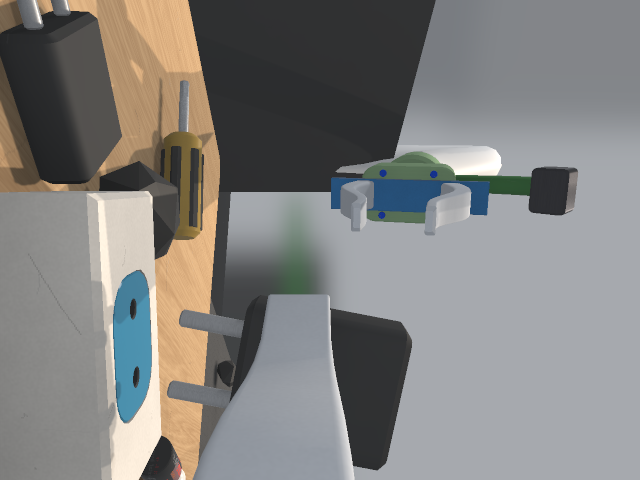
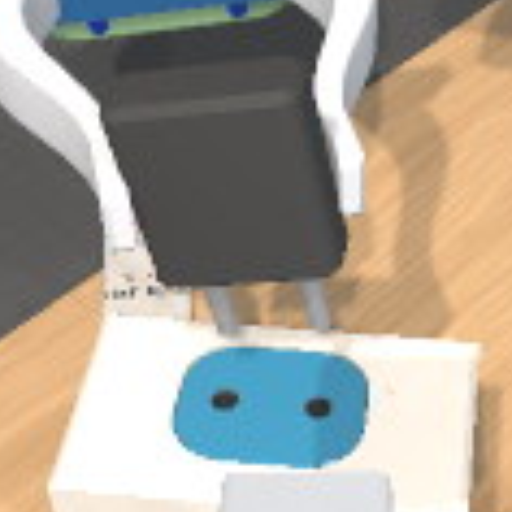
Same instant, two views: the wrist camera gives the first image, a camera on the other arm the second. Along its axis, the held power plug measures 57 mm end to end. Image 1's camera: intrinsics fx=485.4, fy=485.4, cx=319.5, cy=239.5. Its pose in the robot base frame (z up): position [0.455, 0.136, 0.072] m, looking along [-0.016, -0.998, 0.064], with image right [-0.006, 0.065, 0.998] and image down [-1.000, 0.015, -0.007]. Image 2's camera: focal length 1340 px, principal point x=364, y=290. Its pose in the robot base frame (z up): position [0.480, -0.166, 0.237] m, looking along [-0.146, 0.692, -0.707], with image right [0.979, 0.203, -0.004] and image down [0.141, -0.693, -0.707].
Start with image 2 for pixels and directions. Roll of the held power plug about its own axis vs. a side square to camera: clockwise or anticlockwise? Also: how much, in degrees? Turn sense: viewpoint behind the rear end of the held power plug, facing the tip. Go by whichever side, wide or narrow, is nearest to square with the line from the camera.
21° clockwise

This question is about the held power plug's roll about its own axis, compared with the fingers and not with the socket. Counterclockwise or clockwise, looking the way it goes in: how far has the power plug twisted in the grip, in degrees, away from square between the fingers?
clockwise, 21 degrees

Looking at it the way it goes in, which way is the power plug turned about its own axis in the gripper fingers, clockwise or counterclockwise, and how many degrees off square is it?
21° clockwise

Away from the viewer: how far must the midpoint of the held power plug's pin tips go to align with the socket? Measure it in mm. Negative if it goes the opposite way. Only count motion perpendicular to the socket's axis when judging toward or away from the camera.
-9

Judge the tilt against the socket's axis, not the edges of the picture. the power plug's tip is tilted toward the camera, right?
yes

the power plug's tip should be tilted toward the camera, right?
no

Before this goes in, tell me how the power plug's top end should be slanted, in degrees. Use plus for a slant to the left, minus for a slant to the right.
-10°

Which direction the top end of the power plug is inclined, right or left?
It is inclined to the left.

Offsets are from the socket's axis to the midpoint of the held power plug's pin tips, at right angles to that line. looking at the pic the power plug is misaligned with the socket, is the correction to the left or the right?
to the left

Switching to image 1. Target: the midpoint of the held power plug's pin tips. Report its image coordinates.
x=175, y=353

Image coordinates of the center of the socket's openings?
x=134, y=343

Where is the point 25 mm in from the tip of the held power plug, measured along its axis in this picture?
x=271, y=371

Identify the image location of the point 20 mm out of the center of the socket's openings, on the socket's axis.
x=209, y=341

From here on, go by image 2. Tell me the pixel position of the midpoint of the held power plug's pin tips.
x=275, y=328

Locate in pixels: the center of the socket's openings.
x=271, y=403

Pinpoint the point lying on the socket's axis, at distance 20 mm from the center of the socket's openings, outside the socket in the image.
x=266, y=335

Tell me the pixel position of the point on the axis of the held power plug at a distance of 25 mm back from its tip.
x=245, y=229

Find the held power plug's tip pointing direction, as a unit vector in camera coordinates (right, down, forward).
[0.19, 0.76, 0.62]

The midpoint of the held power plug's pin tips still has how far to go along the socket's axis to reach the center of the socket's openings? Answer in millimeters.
13 mm

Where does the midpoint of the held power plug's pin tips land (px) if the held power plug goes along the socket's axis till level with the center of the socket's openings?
x=278, y=370

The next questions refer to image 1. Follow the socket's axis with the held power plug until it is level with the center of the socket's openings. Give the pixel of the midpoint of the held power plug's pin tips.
x=123, y=354
